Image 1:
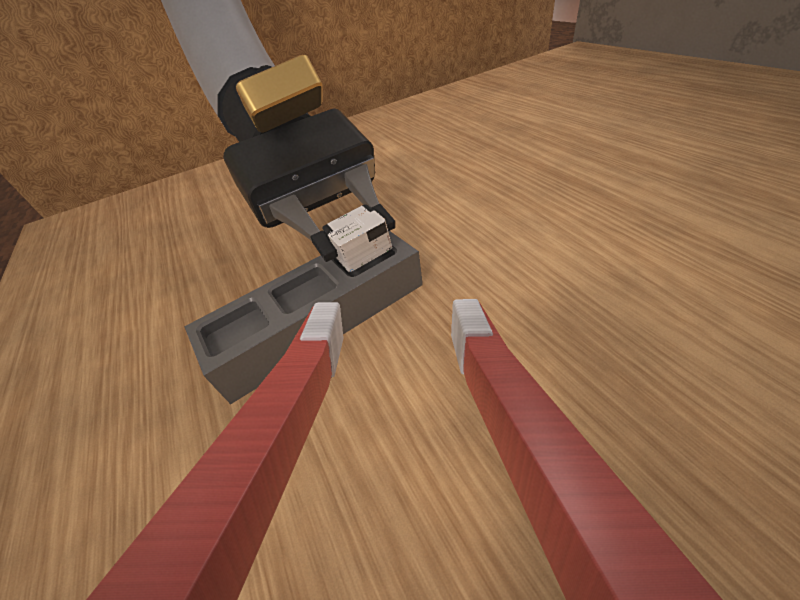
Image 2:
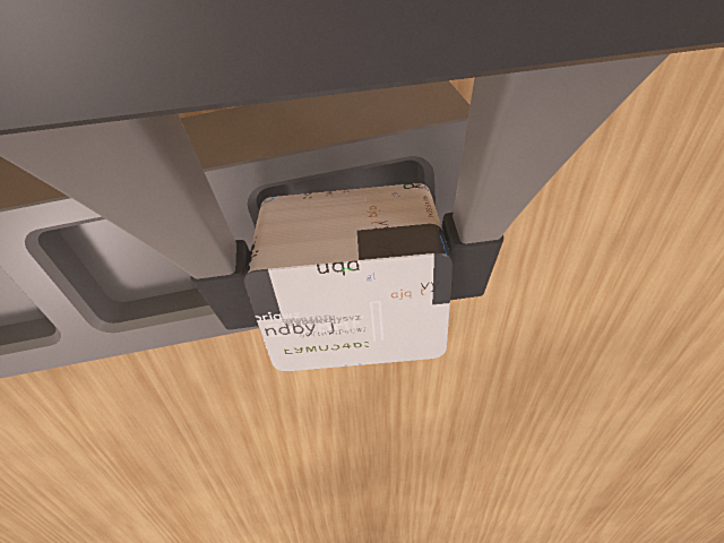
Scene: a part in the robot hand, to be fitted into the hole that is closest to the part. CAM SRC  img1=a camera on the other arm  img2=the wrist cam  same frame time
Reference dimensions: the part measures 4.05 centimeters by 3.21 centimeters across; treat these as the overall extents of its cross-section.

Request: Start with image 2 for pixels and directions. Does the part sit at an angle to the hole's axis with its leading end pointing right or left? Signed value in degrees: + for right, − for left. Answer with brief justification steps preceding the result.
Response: Leading end at (350, 243)
20 mm back along its center line: (353, 298)
If it were straight, that would be at (359, 297)
The difference has a component of 6.6 px left
At about 4.49 px/mm, that's 6.6 / 4.49 = 1.5 mm
Its tail end leans asin(1.5 / 20) = 4° that way, so its leading end points right
=> 4
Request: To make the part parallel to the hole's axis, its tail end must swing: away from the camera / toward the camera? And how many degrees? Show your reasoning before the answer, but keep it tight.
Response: If it were straight, the part would be seen about 37° from end-on
It's seen about 38° from end-on
Its tail end leans 38 - 37 = 1° away from the camera, so its leading end points toward the camera
=> Toward, 1 degree
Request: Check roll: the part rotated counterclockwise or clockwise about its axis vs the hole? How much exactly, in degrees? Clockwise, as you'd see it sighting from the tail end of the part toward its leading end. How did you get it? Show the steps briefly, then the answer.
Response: Across its leading end, its midline runs from (272, 250) to (429, 236)
Matched to the hole, that would run from (273, 254) to (428, 231)
So it's rolled about 4° clockwise
=> Clockwise, 4 degrees
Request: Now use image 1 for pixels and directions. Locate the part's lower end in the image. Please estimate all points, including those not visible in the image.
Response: (362, 250)
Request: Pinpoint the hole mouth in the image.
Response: (363, 254)
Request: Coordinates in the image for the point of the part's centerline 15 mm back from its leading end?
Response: (357, 235)
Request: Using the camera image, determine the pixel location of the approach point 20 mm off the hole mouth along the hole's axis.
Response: (358, 233)
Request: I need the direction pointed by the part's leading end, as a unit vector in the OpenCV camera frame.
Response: [0.19, 0.66, 0.73]
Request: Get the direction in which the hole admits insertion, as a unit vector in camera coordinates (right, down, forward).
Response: [0.13, 0.69, 0.71]
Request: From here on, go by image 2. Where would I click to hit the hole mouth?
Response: (349, 234)
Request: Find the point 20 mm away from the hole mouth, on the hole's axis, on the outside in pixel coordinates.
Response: (358, 285)
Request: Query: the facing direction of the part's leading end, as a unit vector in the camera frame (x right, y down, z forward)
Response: [-0.05, -0.65, 0.76]
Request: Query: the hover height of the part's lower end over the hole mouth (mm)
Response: 3.9 mm
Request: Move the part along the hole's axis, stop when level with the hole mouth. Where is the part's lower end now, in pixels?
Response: (349, 234)
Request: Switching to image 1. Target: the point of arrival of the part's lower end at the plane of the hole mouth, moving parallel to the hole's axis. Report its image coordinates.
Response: (363, 254)
